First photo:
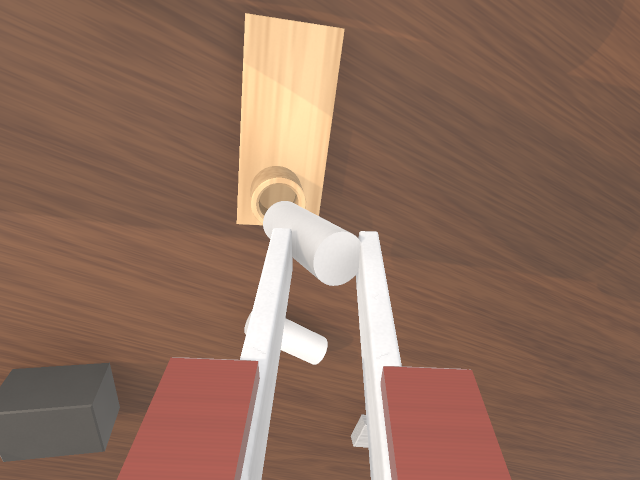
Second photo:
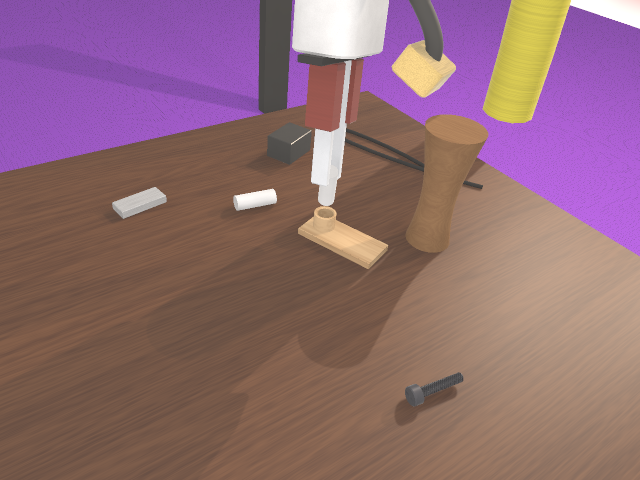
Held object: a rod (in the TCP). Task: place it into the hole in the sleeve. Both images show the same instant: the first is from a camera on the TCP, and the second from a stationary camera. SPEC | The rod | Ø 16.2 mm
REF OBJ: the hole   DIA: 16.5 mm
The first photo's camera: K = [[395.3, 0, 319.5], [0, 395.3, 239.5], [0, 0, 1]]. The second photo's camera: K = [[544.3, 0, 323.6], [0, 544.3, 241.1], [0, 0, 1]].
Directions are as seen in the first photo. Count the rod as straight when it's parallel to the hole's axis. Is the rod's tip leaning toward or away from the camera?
It's leaning away from the camera.

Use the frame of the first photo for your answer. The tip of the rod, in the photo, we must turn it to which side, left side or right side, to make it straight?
right

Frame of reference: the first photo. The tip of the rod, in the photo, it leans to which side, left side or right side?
left

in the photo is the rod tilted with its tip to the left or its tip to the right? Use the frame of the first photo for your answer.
left

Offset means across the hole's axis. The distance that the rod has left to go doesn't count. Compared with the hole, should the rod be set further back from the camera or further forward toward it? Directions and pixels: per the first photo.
Further forward

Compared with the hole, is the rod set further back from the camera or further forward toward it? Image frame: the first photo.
Further back

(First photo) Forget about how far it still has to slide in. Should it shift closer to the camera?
Yes
